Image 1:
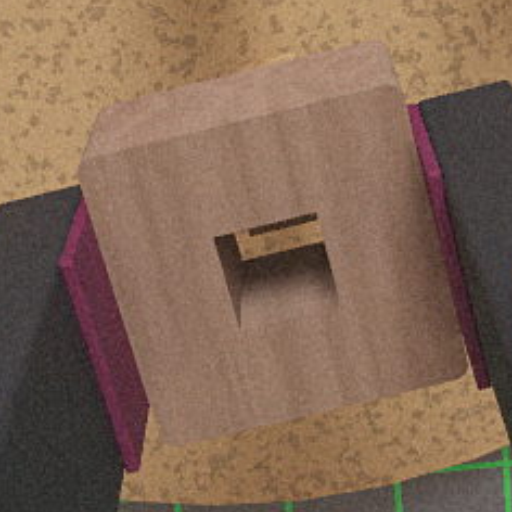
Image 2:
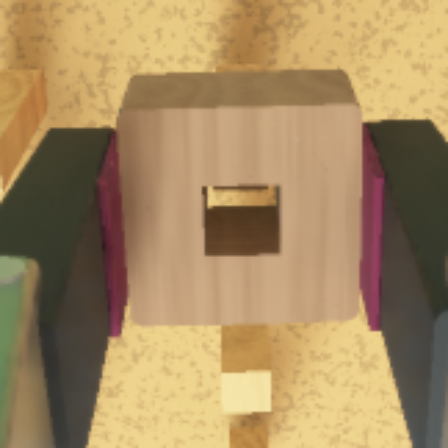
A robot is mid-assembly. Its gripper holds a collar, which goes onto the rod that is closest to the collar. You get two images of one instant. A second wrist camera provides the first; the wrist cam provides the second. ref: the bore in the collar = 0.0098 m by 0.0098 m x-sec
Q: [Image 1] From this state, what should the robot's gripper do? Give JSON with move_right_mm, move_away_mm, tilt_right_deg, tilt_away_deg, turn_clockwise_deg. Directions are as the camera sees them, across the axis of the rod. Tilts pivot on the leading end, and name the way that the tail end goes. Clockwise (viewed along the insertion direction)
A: {"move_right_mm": 0.1, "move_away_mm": -0.1, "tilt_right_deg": 0, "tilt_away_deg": 0, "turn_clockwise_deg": 0}
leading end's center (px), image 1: (276, 207)
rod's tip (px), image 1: (276, 194)
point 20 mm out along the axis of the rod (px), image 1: (279, 273)
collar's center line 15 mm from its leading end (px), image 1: (277, 268)
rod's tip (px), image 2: (239, 165)
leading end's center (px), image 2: (240, 174)
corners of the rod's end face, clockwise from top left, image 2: (211, 139), (267, 138), (267, 189), (213, 191)
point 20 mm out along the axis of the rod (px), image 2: (240, 223)
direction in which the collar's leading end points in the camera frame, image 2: [-0.03, -0.28, 0.96]
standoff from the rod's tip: 4 mm
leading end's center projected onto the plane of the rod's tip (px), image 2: (240, 164)
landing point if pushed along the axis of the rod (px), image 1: (275, 194)
